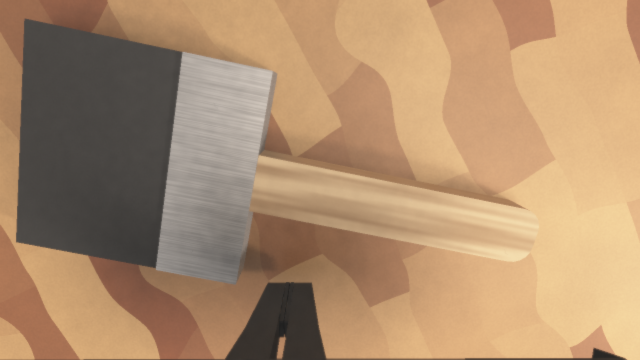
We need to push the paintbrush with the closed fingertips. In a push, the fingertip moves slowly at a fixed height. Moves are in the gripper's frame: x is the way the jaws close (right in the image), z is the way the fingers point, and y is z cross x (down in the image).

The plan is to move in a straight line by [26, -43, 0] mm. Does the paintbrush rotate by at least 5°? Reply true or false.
true

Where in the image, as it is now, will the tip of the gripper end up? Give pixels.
[368, 164]
